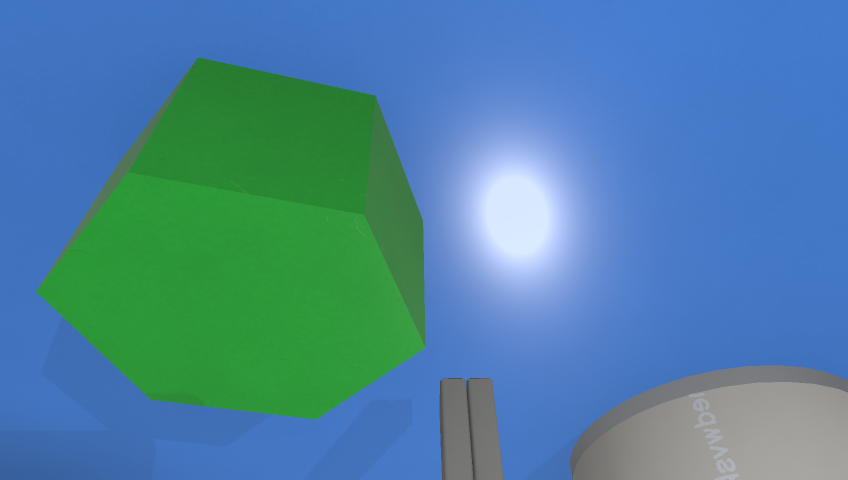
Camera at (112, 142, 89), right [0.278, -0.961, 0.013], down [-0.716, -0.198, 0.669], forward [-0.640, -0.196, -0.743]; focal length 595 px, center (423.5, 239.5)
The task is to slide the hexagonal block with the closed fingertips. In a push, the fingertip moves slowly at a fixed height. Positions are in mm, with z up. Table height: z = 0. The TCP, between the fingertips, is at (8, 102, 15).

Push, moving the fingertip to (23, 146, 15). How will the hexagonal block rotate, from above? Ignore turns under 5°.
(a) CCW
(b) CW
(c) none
b

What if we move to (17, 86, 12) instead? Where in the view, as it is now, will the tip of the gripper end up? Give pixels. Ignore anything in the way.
(548, 369)

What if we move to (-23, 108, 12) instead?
(401, 446)

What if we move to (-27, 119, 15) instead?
(354, 460)

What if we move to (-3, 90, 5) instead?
(495, 388)
